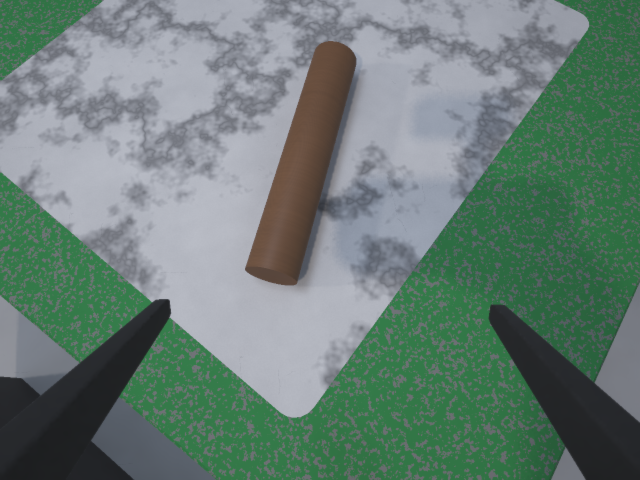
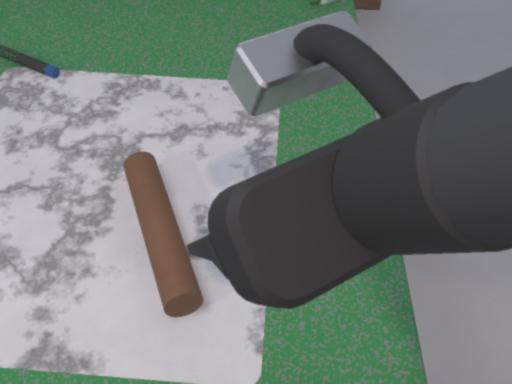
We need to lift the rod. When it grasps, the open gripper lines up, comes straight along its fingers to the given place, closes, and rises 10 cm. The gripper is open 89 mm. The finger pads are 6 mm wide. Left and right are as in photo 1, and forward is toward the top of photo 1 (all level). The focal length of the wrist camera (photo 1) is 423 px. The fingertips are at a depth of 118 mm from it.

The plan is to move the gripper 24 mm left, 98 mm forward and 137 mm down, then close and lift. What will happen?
It's held firmly, and lifts cleanly.

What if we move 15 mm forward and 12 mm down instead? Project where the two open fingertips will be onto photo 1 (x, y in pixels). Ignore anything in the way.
(189, 266) and (469, 270)

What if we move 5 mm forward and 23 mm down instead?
(195, 307) and (463, 311)
